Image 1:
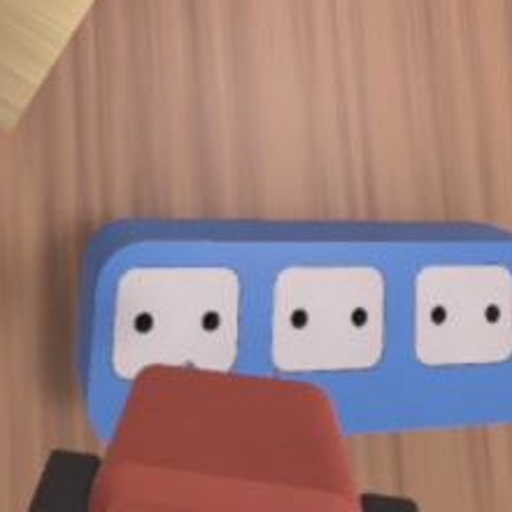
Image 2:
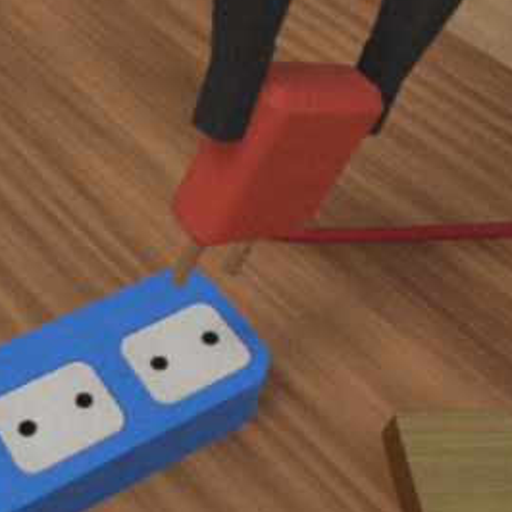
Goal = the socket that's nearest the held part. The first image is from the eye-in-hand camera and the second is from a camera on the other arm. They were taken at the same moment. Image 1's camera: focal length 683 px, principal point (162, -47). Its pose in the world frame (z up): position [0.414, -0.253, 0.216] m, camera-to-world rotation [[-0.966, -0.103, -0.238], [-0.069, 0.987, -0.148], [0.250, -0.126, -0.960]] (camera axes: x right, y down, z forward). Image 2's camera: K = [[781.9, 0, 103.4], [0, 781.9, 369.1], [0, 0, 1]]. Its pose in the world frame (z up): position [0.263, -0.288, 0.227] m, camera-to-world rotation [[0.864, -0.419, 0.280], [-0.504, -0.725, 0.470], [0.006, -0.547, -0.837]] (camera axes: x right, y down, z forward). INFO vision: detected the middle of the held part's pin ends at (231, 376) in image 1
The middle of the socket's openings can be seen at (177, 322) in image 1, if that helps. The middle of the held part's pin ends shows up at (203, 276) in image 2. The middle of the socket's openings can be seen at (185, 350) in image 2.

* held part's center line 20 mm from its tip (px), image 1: (229, 420)
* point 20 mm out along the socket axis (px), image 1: (199, 354)
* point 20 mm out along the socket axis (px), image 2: (191, 311)
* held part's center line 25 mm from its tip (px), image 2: (246, 202)
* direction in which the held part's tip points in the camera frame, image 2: [-0.34, 0.64, 0.69]
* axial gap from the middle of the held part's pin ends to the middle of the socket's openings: 39.7 mm
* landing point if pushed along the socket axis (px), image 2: (189, 359)
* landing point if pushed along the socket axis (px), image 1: (181, 308)
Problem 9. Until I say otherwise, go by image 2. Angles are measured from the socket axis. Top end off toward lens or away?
away
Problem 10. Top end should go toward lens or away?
toward
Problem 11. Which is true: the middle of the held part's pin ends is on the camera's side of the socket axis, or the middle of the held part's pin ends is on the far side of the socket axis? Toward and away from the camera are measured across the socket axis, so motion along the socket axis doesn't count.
camera's side
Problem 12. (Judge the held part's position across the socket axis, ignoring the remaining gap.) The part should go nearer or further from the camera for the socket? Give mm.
Further, 3.2 mm.
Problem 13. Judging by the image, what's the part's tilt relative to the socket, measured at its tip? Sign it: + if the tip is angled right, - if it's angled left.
-17°
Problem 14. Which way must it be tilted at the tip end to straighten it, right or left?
right
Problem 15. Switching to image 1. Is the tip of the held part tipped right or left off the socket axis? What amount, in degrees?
21 deg right
